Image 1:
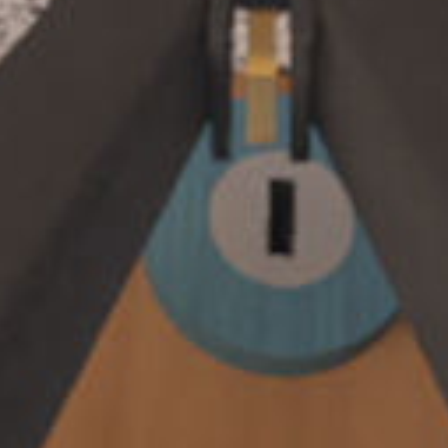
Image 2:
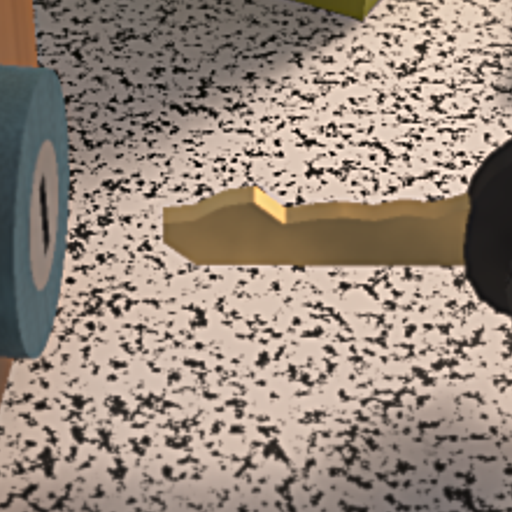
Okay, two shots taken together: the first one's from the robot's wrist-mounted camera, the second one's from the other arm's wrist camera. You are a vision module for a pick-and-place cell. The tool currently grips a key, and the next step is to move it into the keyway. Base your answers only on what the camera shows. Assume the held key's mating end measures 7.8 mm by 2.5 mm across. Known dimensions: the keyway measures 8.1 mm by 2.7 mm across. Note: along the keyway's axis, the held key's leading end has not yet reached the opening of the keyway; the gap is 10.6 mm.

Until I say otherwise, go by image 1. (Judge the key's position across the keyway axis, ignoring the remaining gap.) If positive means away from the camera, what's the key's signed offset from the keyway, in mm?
+2.0 mm
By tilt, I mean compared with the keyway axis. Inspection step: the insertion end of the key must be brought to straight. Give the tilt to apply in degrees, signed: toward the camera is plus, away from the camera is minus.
2°
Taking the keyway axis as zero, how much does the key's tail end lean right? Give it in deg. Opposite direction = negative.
-4
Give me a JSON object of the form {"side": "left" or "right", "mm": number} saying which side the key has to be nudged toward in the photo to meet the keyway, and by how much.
{"side": "right", "mm": 3.2}
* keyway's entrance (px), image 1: (281, 216)
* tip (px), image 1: (260, 131)
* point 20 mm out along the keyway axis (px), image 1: (302, 100)
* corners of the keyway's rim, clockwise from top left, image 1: (268, 177), (296, 179), (294, 258), (265, 255)
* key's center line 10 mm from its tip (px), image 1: (261, 71)
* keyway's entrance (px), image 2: (44, 215)
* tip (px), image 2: (163, 225)
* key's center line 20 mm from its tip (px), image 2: (373, 226)
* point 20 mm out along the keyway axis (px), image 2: (260, 231)
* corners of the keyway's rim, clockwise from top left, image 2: (43, 170), (49, 240), (44, 258), (38, 188)
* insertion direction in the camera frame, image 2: [-1.00, -0.07, -0.02]
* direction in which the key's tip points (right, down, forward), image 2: [-1.00, 0.00, -0.05]
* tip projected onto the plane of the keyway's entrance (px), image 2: (51, 216)
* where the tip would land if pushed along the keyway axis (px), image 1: (251, 191)
